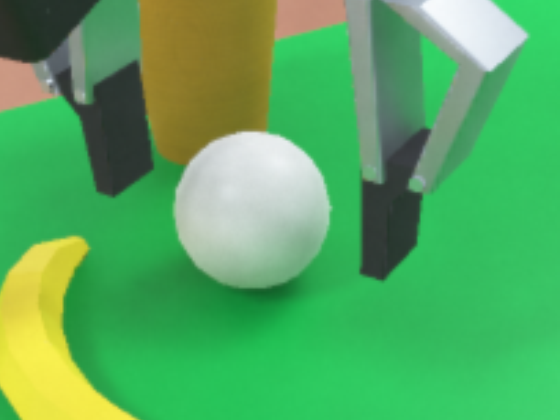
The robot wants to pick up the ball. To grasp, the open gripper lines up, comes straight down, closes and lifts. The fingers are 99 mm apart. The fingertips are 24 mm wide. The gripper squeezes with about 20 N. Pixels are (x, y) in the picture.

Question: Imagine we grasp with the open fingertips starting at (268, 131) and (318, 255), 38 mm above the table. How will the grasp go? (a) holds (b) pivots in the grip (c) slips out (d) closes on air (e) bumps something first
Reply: a
